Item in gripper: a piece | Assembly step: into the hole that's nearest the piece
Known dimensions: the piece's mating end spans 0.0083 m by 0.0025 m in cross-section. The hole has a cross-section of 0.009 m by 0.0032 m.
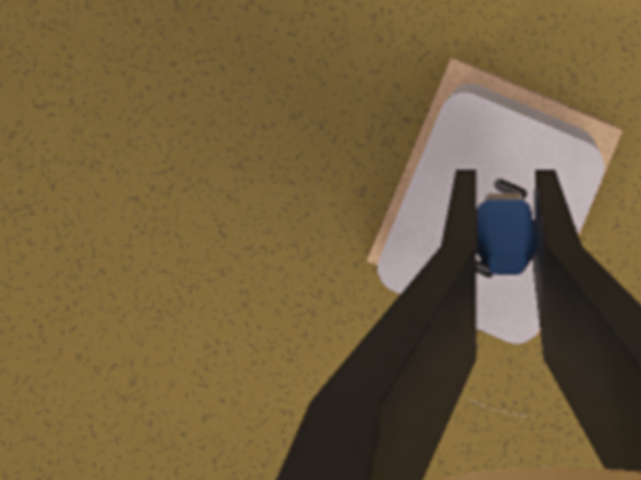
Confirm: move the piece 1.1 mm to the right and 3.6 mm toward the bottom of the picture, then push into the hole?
Not yet. Tilt the piece's tail end 4 deg to the left and 16 deg toward the top of the picture, pivoting on its tip. Turn it 22 deg clockwise, as seen from its tail end. Then make that move, and guide it straight in.
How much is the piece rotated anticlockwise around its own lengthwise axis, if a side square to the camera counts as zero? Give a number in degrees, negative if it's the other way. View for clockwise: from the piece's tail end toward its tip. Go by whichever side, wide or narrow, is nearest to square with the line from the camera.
-4
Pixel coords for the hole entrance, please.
(510, 189)
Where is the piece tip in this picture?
(503, 197)
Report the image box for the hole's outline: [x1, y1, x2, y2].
[493, 178, 527, 200]
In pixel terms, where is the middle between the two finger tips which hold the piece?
(505, 220)
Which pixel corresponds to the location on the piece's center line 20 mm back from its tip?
(506, 250)
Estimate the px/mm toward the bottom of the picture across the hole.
4.0
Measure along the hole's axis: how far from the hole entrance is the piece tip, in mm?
Can't tell exactly from nearly end-on: roughly 12 to 34 mm. A side view would settle it.
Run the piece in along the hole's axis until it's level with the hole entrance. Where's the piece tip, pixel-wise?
(505, 174)
